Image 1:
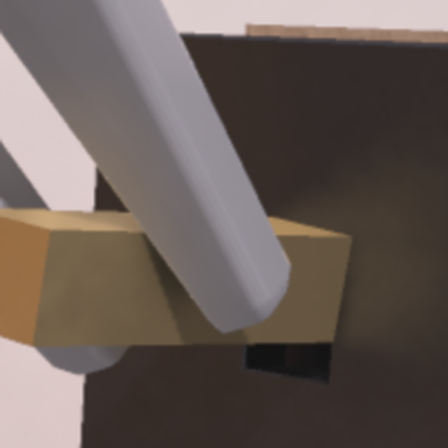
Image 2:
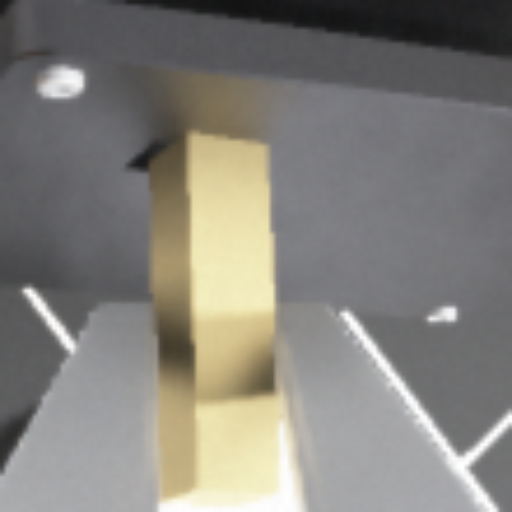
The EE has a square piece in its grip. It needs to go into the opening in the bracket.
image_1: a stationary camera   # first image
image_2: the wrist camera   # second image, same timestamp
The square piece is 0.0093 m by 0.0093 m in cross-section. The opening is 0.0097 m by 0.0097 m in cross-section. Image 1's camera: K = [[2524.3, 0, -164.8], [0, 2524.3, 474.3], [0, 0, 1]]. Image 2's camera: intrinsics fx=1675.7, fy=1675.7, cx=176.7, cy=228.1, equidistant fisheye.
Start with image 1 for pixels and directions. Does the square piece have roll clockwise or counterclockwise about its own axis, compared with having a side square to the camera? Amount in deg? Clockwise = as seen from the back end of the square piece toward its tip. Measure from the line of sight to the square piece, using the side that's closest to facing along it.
11° clockwise
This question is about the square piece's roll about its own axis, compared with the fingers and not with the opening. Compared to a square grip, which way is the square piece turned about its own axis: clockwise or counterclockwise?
clockwise
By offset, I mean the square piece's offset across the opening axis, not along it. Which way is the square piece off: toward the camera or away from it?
Toward the camera, 2.0 mm.
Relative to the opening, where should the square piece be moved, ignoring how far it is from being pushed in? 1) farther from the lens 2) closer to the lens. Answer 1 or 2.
1
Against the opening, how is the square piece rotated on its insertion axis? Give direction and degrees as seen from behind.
Clockwise 6°
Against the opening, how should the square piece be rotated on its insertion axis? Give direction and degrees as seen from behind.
Anticlockwise 6°
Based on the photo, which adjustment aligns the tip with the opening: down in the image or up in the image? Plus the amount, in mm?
3.7 mm down
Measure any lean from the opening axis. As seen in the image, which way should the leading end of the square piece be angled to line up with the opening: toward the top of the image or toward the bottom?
top
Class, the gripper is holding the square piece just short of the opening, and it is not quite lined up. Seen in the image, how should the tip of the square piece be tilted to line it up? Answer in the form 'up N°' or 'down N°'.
up 2°
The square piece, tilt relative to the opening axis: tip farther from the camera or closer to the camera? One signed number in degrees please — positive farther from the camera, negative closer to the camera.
0
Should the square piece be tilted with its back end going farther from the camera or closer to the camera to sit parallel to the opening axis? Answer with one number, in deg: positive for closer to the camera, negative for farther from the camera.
0
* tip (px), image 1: x=301, y=278
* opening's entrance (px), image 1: x=288, y=321
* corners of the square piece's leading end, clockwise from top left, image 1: x=270, y=217, x=352, y=236, x=333, y=341, x=252, y=319
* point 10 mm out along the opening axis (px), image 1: x=213, y=327
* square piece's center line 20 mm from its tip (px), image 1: x=148, y=277
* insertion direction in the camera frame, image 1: [0.76, -0.09, 0.64]
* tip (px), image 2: x=207, y=153
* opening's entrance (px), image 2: x=181, y=160
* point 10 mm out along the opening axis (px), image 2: x=183, y=248
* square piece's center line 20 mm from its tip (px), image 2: x=213, y=334
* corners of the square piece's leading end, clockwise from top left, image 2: x=149, y=161, x=187, y=131, x=266, y=144, x=226, y=173
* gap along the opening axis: 0.4 mm
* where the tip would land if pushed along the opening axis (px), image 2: x=207, y=150
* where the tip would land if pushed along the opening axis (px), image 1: x=304, y=278
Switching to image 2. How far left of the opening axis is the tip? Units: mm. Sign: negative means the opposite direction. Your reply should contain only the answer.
-2.8
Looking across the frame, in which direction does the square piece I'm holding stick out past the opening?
To the right.
